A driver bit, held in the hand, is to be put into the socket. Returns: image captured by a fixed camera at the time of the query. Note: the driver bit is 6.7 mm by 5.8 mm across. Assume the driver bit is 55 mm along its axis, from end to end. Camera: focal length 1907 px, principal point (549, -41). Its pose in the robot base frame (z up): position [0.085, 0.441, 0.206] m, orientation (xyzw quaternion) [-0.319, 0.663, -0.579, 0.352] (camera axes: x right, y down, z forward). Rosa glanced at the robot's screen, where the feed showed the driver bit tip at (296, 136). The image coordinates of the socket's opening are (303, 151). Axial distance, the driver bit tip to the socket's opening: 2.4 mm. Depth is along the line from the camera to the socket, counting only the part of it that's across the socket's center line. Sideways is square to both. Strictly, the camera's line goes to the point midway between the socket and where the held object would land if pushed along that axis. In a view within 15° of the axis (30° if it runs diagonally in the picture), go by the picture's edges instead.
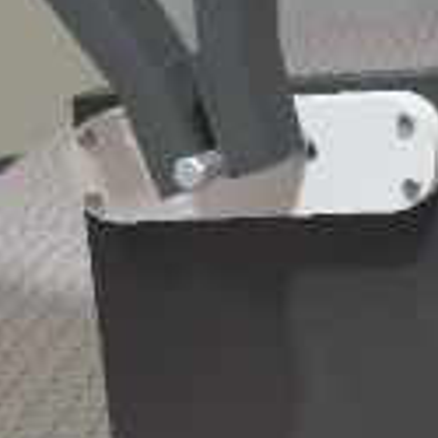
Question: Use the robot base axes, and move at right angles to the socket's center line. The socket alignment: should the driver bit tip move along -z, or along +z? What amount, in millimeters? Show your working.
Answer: Move down in the image ≈ 3.7 mm, along [-0.29, -0.26, -0.92]
Move farther from the camera ≈ 1.2 mm, along [0.68, 0.62, -0.39]
z: 3.7 × -0.92 + 1.2 × -0.39 = -3.9 mm
Answer: -z, 3.9 mm

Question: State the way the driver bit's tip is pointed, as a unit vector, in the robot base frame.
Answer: [0.67, -0.74, -0.06]

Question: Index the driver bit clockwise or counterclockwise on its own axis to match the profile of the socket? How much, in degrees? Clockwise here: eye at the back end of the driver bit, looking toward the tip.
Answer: Hard to tell from this view: probably between 28 degrees clockwise and 2 degrees counterclockwise. I'd look again from closer, or from another side.

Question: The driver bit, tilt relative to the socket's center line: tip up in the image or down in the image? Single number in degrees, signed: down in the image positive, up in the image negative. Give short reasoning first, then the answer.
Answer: Tip at (296, 136)
50 mm back along its center line: (198, 170)
If it were straight, that would be at (200, 186)
The difference has a component of 15.1 px up in the image
At about 5.12 px/mm, that's 15.1 / 5.12 = 2.9 mm
Its back end leans asin(2.9 / 50) = 3° that way, so its tip points down in the image
Answer: 3

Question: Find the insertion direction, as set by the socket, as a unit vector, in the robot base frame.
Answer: [0.67, -0.74, 0.00]

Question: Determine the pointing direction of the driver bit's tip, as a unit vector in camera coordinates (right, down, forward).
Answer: [0.26, -0.04, 0.97]

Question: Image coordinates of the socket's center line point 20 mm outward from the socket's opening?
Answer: (268, 170)

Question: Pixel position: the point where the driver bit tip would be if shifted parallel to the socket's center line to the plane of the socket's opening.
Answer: (300, 134)

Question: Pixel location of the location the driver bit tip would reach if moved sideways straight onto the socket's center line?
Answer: (299, 154)

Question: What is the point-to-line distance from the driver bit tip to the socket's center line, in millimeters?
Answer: 3.9 mm
